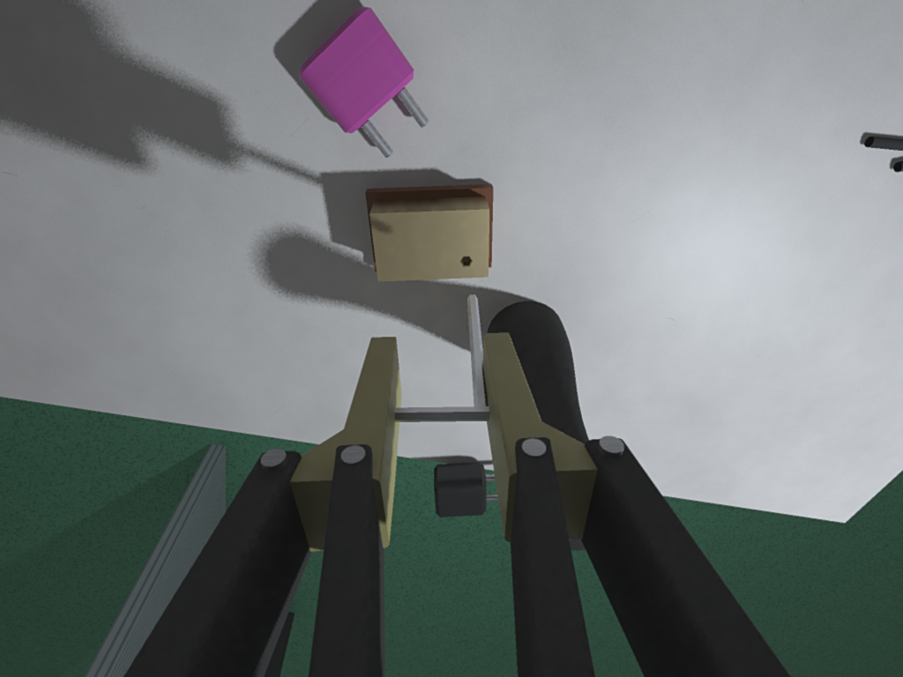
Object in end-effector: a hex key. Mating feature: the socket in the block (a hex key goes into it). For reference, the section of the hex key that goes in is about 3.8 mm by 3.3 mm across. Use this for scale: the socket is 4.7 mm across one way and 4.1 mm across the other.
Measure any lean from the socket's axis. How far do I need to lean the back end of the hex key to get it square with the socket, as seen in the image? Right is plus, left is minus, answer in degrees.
2°
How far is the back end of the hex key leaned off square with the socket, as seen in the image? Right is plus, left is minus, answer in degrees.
-2°
